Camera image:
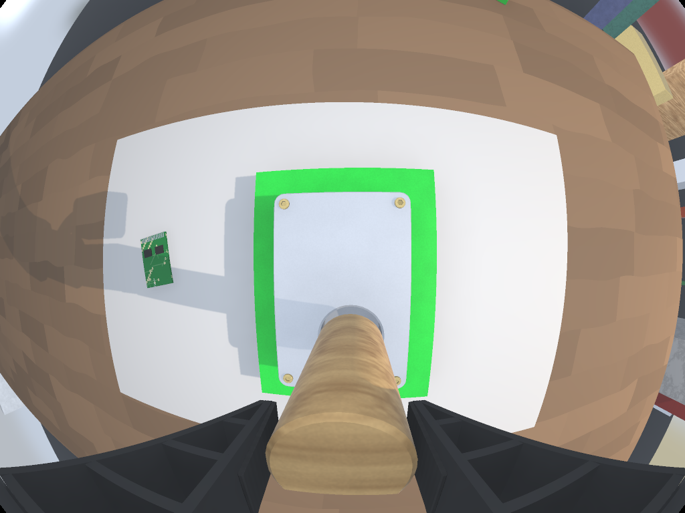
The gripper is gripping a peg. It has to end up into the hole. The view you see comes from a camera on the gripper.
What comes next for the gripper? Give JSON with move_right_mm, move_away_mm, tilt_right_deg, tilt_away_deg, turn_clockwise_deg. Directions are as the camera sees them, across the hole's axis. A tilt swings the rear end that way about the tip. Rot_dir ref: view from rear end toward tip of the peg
{"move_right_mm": 0.0, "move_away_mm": 0.0, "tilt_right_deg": 0, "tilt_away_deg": 0, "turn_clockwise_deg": 0}
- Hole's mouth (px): (350, 337)
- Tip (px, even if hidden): (350, 344)
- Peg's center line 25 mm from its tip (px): (348, 367)
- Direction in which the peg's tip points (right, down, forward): [0.05, -0.01, 1.00]
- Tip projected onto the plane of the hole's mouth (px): (350, 337)
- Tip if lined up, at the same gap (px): (350, 344)
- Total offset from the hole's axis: 0.0 mm
